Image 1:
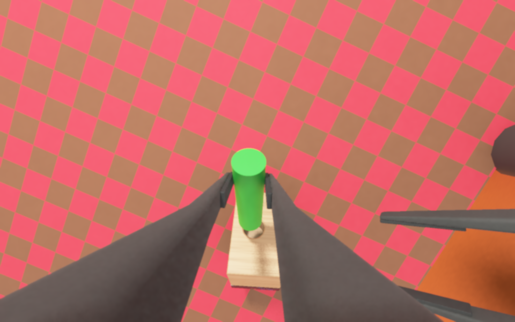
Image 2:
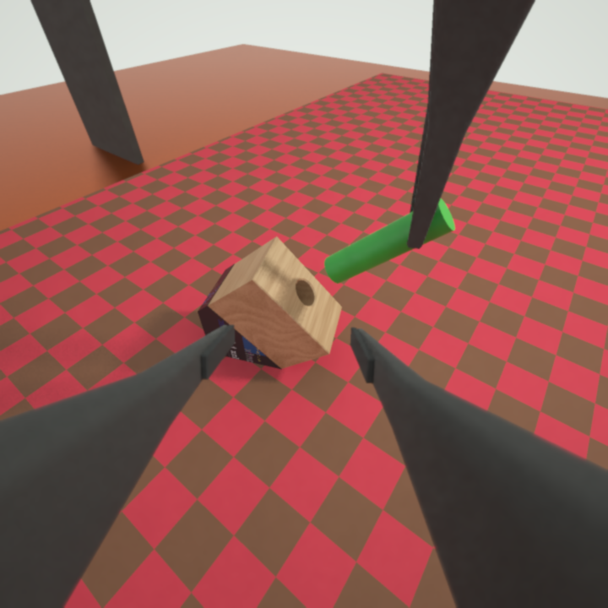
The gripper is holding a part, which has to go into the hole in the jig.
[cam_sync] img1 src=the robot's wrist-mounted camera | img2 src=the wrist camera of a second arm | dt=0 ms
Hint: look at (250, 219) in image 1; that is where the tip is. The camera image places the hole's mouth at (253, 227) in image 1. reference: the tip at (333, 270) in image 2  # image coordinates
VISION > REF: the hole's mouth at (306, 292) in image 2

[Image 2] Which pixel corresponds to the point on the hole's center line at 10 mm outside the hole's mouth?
(316, 287)
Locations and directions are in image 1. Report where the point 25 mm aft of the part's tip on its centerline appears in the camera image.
(249, 205)
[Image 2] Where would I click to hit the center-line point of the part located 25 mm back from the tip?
(364, 254)
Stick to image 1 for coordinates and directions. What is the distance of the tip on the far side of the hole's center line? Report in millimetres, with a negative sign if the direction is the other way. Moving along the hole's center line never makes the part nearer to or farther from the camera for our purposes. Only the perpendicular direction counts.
-4.9
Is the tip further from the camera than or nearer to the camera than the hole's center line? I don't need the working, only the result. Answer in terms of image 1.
nearer
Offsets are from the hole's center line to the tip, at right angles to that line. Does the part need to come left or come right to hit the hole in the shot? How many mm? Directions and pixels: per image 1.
Right, 3.0 mm
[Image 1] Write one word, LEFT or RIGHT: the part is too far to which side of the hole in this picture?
LEFT
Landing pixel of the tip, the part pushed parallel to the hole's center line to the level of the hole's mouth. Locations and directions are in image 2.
(302, 285)
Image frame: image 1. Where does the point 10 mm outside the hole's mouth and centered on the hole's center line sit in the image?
(253, 222)
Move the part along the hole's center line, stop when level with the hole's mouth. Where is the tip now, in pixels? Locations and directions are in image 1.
(250, 232)
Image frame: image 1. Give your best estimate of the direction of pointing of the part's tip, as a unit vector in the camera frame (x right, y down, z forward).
[-0.01, 0.63, 0.78]
